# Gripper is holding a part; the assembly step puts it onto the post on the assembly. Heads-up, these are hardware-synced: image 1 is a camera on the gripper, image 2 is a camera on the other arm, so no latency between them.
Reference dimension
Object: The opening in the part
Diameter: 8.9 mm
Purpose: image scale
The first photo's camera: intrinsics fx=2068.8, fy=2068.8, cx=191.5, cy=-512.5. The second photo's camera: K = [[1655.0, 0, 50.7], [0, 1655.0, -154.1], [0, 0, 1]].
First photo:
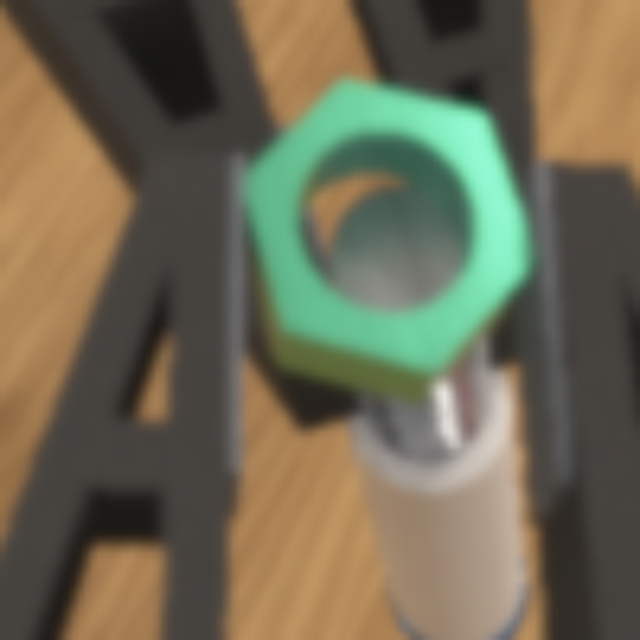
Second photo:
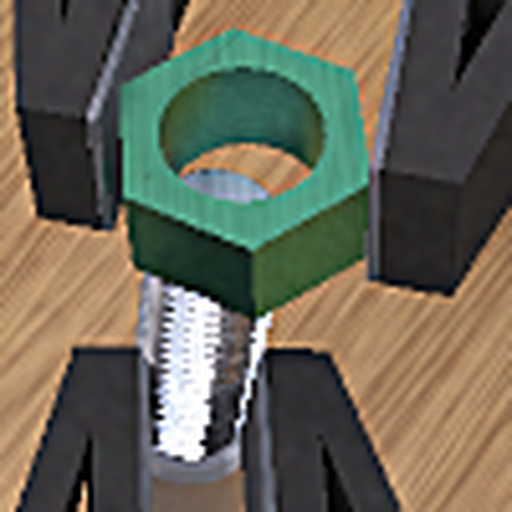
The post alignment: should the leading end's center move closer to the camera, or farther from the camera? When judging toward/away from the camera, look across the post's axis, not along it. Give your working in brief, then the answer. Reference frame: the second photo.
The second photo: leading end at [246, 208], post at [219, 226]
The first photo: leading end at [375, 260], post at [400, 254]
Let g be the gap along the axis, d the offset away from the second photo's camera, and s the offset to the right in the second photo
s ≈ 1.3 mm
In the second photo it looks 1.3 mm out along the axis: 0.5 g + 0.87 d - 0.01 s = 1.3
In the first photo it looks -0.1 mm out along the axis: 0.35 g - 0.93 d + 0.07 s = -0.1
Solving: g = 1.4 mm, d = 0.7 mm
Final answer: closer

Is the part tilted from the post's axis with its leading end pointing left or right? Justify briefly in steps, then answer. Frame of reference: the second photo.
Leading end at [246, 208]
10 mm back along its center line: [239, 93]
If it were straight, that would be at [265, 109]
The difference has a component of 28.9 px left
At about 19.57 px/mm, that's 28.9 / 19.57 = 1.5 mm
Its rear end leans asin(1.5 / 10) = 9° that way, so its leading end points right
Final answer: right

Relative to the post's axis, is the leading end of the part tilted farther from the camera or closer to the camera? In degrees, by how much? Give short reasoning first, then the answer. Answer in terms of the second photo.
If it were straight, the part would be seen about 31° from end-on
It's seen about 36° from end-on
Its rear end leans 36 - 31 = 5° farther from the camera, so its leading end points closer to the camera
Final answer: 5 degrees closer

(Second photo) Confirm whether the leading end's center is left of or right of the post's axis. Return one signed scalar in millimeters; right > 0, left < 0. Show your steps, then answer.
Leading end at [246, 208], post at [219, 226]
Gap along the axis ≈ 1.3 mm
Pushed straight on, it lands at [243, 219]
Its miss has a component of 23.2 px right
Scale that way ≈ 17.93 px/mm
Offset = 23.2 / 17.93 = 1.3 mm
Final answer: 1.3
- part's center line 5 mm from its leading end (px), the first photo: [383, 230]
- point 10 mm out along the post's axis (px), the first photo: [387, 178]
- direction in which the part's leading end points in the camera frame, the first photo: [-0.01, 0.60, 0.80]
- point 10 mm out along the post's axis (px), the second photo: [236, 129]
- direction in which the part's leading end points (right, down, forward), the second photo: [0.11, 0.74, 0.66]
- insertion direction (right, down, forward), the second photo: [-0.01, 0.67, 0.74]
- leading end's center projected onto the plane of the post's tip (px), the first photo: [377, 270]

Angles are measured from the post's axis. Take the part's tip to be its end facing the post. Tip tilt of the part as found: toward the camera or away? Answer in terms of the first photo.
As found, the tip is tilted 5° away from the camera.

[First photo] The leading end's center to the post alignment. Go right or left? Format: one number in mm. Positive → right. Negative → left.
1.4

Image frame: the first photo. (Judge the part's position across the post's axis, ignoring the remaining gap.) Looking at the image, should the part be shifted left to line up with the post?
No

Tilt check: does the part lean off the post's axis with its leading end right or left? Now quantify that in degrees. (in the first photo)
8 degrees left

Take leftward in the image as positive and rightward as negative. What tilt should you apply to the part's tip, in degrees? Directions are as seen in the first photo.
-8°
